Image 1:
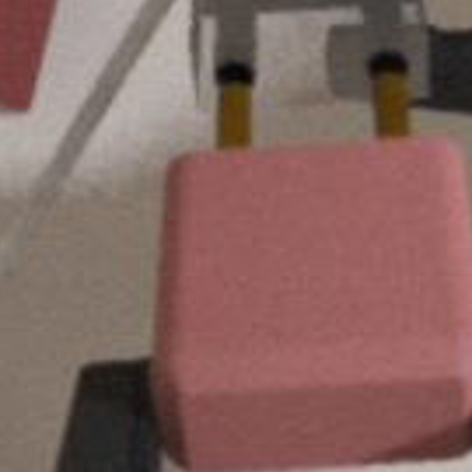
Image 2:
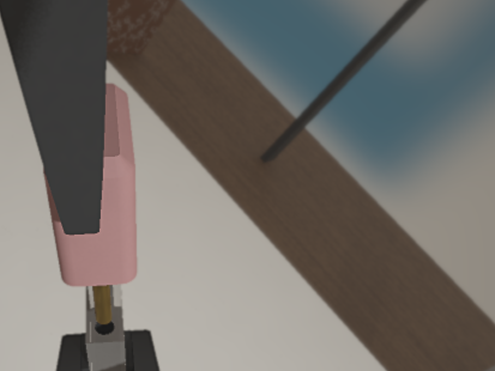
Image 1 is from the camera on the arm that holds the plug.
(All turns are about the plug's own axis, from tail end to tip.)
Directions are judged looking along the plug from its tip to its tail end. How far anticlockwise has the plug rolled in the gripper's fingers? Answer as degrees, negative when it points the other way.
0
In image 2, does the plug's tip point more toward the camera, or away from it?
away
